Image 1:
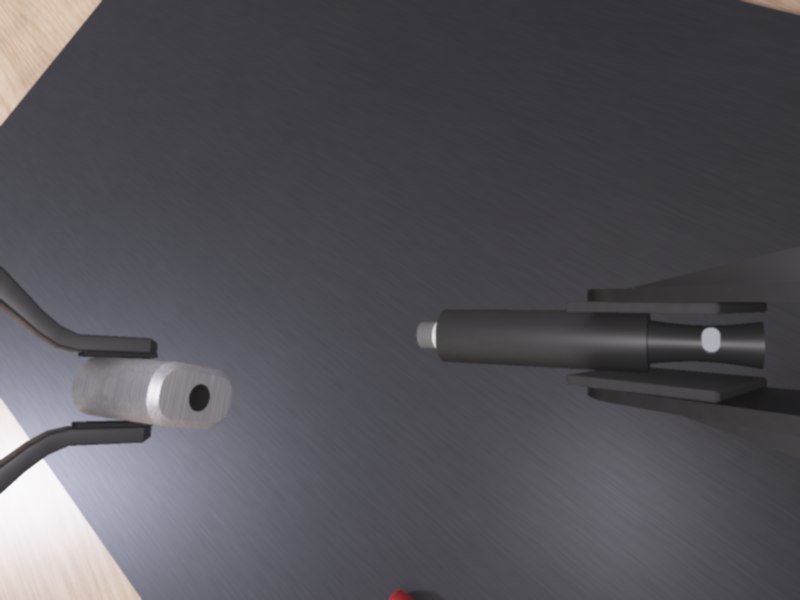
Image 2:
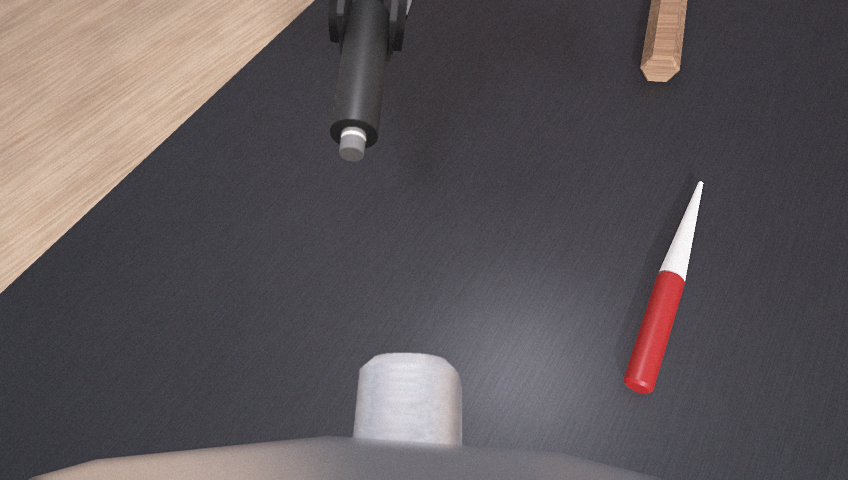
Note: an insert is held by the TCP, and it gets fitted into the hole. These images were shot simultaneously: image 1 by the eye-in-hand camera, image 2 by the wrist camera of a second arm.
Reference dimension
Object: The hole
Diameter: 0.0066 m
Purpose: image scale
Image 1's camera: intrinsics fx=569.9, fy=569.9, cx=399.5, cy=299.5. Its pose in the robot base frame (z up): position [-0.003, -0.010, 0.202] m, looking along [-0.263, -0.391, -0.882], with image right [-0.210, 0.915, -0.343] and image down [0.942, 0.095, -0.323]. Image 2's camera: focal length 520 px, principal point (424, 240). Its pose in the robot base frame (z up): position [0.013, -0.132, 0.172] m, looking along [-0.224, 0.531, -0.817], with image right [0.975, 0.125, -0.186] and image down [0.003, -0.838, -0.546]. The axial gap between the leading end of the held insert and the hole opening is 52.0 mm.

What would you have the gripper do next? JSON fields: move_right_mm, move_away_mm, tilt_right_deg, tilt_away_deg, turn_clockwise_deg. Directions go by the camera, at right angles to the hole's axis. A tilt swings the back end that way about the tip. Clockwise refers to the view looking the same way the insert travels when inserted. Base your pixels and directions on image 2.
{"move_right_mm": 16.1, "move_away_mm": -14.5, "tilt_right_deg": 0, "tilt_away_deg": 0, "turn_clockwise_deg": 0}
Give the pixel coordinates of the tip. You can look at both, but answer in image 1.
(422, 334)
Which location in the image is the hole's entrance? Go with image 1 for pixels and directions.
(199, 397)
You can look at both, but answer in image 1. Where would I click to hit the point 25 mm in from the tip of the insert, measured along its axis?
(535, 338)
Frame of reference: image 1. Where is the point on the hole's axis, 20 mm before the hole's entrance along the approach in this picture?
(264, 405)
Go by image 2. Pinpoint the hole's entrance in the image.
(416, 372)
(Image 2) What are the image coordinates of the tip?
(351, 154)
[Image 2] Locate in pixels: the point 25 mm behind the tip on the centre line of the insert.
(361, 73)
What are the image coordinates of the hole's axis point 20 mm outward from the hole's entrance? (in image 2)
(421, 260)
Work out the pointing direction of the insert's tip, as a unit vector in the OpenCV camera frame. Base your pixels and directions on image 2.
[-0.04, 0.89, -0.45]
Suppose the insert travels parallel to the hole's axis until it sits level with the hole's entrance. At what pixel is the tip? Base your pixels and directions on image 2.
(321, 383)
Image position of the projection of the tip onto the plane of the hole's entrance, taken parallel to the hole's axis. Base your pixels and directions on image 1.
(243, 329)
